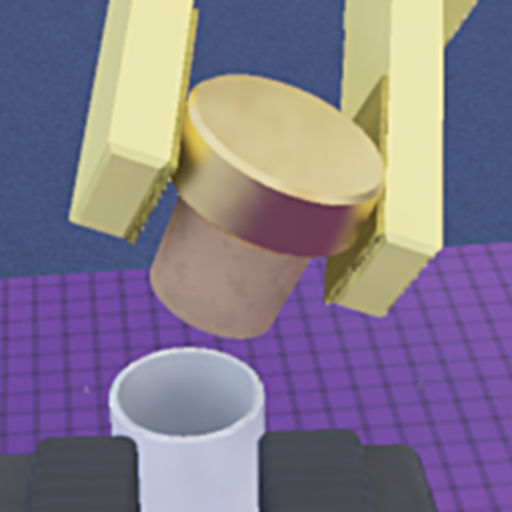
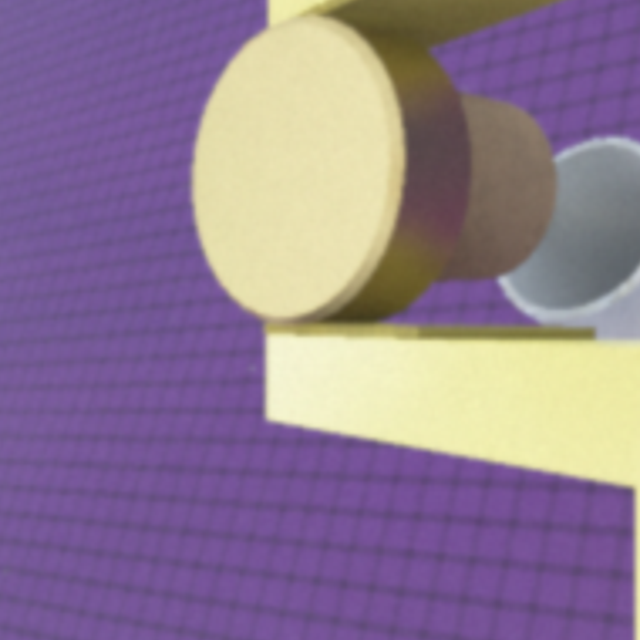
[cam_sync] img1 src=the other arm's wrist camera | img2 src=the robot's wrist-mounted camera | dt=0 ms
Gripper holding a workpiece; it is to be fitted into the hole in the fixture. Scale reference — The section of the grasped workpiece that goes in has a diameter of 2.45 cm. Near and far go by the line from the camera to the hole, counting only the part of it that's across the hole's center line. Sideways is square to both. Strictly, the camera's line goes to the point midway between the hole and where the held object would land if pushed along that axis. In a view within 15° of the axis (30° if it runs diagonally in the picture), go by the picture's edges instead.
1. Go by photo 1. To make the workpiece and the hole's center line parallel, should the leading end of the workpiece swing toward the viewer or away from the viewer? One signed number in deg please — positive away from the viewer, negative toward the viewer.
-2

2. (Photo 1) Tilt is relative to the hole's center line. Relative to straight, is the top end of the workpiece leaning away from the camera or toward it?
It leans 2 degrees toward the camera.

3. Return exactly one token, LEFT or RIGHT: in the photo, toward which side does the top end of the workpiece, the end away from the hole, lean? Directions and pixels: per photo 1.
RIGHT

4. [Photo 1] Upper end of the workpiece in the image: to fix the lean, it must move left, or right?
left

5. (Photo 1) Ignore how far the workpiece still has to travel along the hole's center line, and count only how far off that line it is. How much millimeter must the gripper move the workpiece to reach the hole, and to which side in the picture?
5 mm to the left

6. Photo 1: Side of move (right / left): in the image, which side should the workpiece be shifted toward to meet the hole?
Left
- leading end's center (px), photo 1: [212, 294]
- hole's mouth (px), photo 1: [186, 392]
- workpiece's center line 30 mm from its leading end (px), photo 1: [281, 152]
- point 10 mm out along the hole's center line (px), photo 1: [185, 347]
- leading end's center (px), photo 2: [482, 190]
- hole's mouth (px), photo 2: [579, 226]
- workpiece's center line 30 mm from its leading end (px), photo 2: [308, 173]
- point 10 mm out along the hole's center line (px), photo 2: [539, 194]
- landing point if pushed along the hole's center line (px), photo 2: [572, 259]
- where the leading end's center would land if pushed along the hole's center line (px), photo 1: [214, 391]

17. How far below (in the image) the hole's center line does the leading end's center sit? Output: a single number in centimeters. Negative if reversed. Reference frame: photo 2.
+0.4

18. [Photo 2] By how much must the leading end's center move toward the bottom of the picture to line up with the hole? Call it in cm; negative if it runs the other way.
-0.4

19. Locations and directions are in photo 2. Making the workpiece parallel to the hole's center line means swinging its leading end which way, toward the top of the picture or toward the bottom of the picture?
down
